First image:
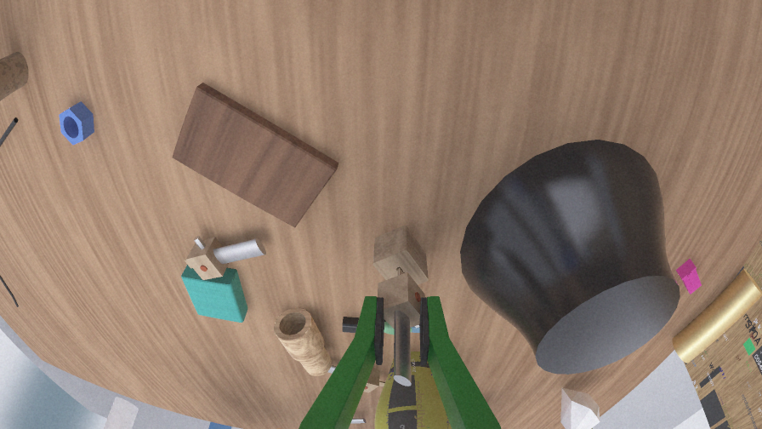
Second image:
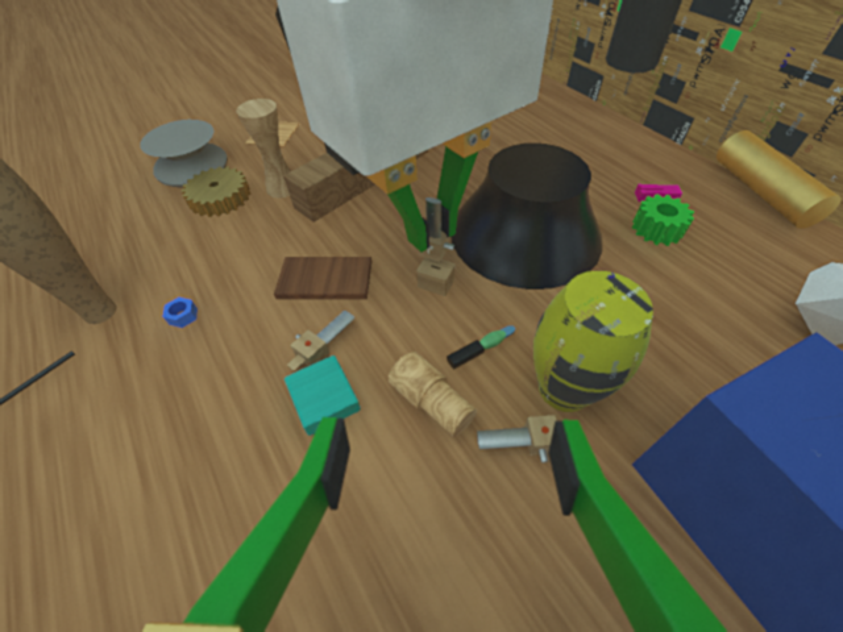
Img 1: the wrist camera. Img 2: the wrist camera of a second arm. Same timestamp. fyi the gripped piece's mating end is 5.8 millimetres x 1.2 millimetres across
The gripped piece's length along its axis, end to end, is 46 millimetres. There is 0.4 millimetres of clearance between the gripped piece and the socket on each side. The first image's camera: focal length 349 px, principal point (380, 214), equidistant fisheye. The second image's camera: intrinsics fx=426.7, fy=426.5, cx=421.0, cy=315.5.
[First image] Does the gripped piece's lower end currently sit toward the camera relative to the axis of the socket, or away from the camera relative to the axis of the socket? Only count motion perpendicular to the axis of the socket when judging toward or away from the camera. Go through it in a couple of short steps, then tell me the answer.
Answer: The first image: tip at (401, 272), socket at (401, 272)
The second image: tip at (433, 261), socket at (435, 267)
Let g be the gap along the axis, d the offset away from the first image's camera, and s the offset to the right in the first image
s ≈ 0.2 mm
In the first image it looks 0.0 mm out along the axis: 0.73 g + 0.69 d = 0.0
In the second image it looks 3.4 mm out along the axis: 0.7 g - 0.56 d + 0.45 s = 3.4
Solving: g = 2.6 mm, d = -2.7 mm
Answer: Toward
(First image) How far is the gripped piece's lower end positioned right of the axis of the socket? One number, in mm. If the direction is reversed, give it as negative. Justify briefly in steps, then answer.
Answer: Tip at (401, 272), socket at (401, 272)
Gap along the axis ≈ 2.6 mm
Pushed straight in, it lands at (401, 267)
Its miss has a component of 0.4 px right
Scale that way ≈ 2.51 px/mm
Offset = 0.4 / 2.51 = 0.2 mm
Answer: 0.2
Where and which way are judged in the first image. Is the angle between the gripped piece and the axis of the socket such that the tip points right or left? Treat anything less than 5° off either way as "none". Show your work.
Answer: Tip at (401, 272)
30 mm back along its center line: (402, 337)
If it were straight, that would be at (402, 337)
The difference has a component of 0.0 px left
At about 3.01 px/mm, that's 0.0 / 3.01 = 0.0 mm
Its tail end leans asin(0.0 / 30) = 0° that way
Answer: none
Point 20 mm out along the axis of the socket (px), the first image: (401, 312)
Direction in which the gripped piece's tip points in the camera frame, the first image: [0.03, -0.61, 0.79]
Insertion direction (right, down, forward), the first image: [0.03, -0.60, 0.80]
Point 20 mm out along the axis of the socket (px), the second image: (435, 243)
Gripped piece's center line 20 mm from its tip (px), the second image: (433, 237)
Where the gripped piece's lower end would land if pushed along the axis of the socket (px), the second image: (433, 264)
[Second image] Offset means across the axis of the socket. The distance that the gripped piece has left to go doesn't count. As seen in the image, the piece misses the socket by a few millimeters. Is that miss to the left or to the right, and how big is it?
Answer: To the left, 1.5 mm
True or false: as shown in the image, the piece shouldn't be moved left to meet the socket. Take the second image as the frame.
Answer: True
